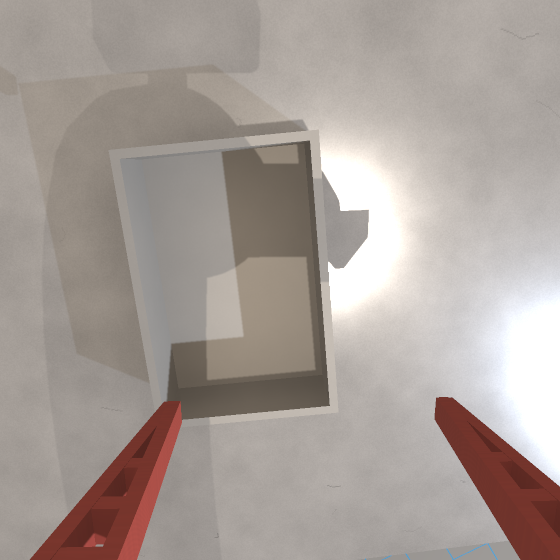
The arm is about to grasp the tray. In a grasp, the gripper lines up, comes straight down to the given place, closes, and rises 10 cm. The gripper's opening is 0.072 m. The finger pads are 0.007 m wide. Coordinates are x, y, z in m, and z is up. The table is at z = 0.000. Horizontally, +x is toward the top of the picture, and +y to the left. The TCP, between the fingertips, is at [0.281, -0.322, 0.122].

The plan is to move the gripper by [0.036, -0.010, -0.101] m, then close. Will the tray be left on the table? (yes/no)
no

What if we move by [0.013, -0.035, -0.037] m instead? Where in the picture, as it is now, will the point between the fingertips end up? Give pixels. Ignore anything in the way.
[400, 321]

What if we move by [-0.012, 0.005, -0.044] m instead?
[286, 379]

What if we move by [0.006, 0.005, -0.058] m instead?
[285, 323]

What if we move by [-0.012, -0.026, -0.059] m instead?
[359, 363]
